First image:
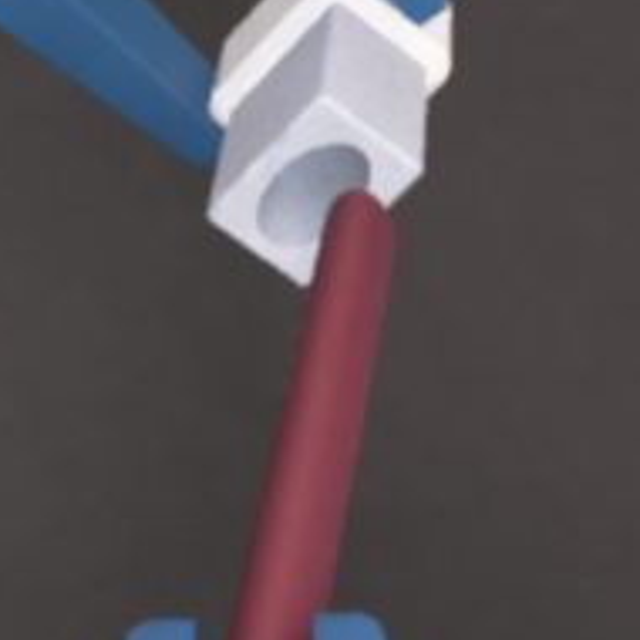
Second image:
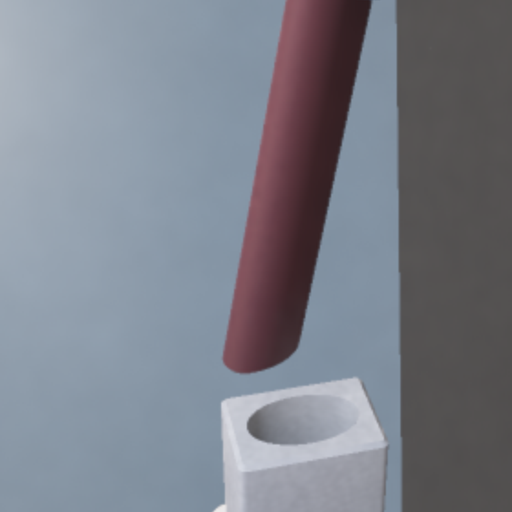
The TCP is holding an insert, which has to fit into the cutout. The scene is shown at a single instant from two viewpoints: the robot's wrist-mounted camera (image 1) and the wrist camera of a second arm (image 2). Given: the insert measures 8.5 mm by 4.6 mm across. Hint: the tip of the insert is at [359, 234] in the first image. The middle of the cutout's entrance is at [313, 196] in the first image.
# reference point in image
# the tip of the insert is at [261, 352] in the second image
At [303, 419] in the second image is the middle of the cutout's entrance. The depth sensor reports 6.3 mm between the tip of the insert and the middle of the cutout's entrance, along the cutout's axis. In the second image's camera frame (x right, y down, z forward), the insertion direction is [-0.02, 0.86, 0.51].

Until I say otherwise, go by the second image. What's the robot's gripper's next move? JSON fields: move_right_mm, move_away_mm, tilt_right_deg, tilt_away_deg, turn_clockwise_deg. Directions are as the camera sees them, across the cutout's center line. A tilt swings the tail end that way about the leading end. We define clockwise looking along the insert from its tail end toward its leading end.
{"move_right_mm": 3.5, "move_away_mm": -1.1, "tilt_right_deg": -10, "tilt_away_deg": -4, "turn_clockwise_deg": 39}
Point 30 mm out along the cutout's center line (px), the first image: [271, 501]
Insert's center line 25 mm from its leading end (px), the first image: [292, 555]
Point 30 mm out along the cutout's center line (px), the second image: [305, 100]
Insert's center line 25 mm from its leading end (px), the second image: [316, 71]
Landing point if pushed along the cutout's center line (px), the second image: [262, 410]
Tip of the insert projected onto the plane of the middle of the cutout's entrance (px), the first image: [365, 181]
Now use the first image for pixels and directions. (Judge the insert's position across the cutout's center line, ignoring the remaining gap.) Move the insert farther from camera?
Yes
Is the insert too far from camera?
No
